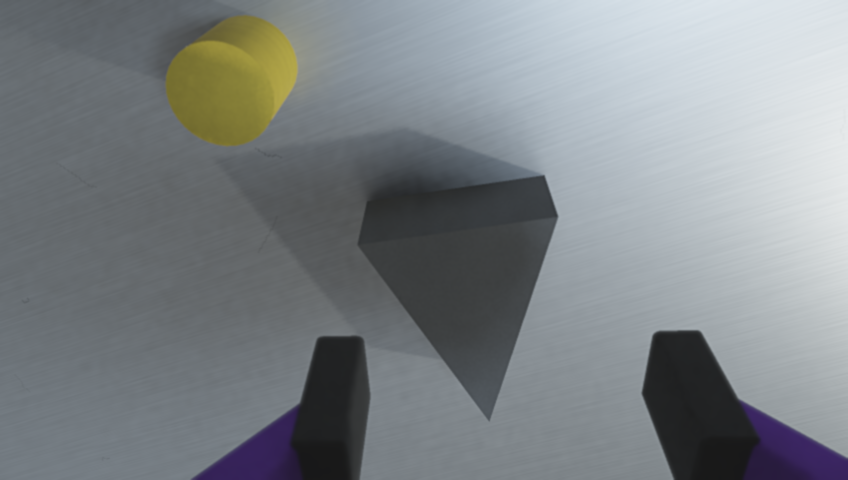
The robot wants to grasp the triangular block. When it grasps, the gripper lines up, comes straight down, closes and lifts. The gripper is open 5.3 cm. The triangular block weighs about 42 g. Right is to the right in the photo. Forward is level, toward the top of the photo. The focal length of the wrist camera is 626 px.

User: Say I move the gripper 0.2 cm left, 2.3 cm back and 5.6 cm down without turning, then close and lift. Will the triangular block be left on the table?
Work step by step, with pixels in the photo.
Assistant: Open fingertips: (384, 295) and (569, 291)
Their height above the table: 2.0 cm
Way in: clear.
The fingers overlap it by 0.5 cm from their tips.
Width at the pads: 3.9 cm
Once gripped, the pads press on it about 20° from head-on.
Weight: about 42 g
Center of mass: (467, 278), 0.1 cm horizontally from the middle of where it's gripped
The pads can hold that.
Answer: No
